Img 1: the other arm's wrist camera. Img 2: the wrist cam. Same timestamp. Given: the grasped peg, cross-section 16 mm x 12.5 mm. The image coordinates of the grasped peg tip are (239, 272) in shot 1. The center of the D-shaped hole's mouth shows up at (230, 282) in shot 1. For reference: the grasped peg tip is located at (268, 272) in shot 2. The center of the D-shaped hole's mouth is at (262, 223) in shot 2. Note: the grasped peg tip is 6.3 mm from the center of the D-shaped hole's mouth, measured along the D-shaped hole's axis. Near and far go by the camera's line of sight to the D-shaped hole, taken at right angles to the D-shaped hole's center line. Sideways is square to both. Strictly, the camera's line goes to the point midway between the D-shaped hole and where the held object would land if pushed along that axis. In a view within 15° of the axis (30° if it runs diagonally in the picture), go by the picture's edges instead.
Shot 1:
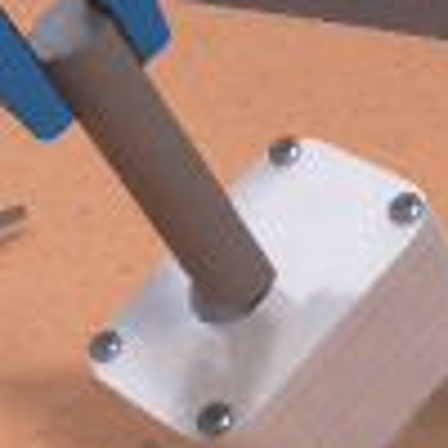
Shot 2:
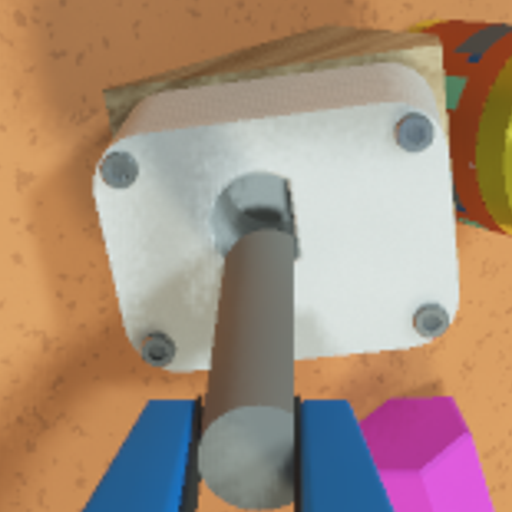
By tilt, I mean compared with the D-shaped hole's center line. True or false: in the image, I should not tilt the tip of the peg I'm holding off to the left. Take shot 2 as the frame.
True

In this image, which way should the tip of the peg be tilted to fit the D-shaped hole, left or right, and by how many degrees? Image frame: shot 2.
Right, 2.4 degrees

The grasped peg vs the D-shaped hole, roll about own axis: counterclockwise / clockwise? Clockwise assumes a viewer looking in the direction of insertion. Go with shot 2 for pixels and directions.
clockwise

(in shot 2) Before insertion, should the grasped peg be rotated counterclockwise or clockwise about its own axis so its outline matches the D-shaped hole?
counterclockwise

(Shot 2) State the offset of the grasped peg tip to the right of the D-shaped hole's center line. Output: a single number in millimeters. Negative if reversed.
3

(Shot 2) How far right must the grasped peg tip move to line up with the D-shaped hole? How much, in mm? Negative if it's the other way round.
-3

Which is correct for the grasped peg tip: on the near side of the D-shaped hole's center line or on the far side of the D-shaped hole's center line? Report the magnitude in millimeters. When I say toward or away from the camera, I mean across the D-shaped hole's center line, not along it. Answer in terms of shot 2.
6 mm to the far side
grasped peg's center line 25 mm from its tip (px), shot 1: (177, 180)
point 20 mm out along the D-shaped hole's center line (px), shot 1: (178, 214)
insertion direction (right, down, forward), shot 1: [0.54, 0.51, 0.67]
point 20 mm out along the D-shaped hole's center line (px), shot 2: (254, 265)
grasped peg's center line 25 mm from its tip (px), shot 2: (265, 333)
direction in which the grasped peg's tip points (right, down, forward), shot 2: [0.00, -0.50, 0.87]
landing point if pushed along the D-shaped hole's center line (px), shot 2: (270, 259)
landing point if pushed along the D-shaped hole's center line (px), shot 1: (255, 293)
